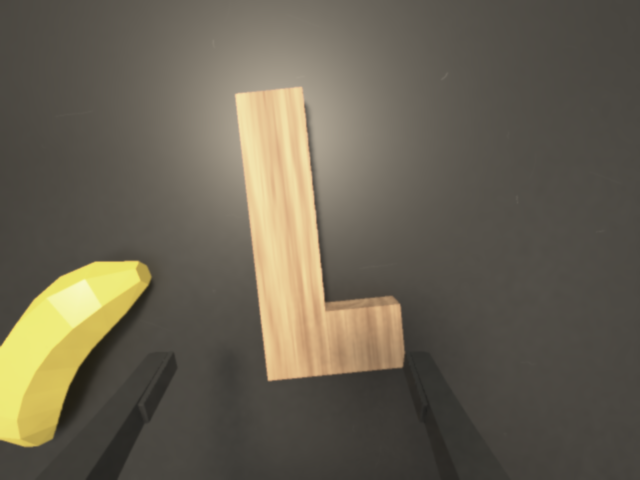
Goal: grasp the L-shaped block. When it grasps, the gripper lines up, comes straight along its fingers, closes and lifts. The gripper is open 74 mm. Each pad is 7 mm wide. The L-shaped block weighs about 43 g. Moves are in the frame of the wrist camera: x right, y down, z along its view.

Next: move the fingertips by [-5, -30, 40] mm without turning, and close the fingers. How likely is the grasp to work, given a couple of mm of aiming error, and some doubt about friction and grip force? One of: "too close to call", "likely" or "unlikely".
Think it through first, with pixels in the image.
Open fingertips: [202, 259] and [368, 259]
Their height above the table: 14 mm
Way in: clear.
The fingers overlap it by 4 mm from their tips.
Width at the pads: 28 mm
Once gripped, the pads press on it about 5° from head-on.
Weight: about 43 g
Center of mass: [302, 257]
The pads can hold that.
Answer: likely

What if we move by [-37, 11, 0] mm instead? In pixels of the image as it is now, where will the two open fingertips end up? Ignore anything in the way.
[63, 392] and [290, 392]

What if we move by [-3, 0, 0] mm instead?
[167, 359] and [394, 358]

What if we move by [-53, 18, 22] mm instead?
[65, 385] and [254, 385]

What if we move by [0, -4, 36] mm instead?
[211, 321] and [382, 320]
